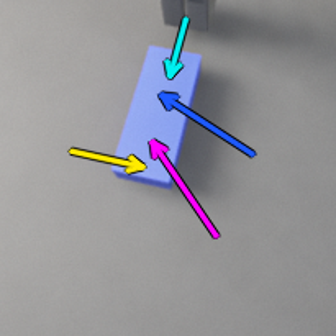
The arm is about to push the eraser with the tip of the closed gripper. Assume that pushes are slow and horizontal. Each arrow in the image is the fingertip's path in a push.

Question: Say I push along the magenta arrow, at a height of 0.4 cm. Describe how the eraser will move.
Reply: It slides, and turns clockwise by about 40° (seen from above).
